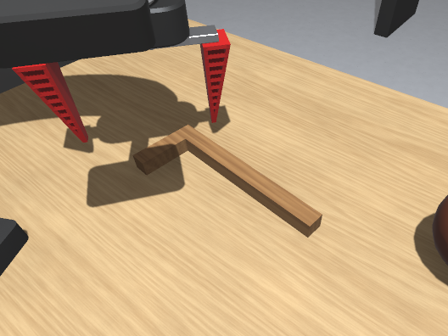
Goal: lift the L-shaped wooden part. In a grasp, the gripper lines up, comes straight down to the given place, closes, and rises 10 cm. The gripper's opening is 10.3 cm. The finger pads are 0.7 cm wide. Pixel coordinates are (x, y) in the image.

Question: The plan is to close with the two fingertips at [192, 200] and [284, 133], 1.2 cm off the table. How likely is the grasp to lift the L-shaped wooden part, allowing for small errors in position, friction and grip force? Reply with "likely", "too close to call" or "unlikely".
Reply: too close to call
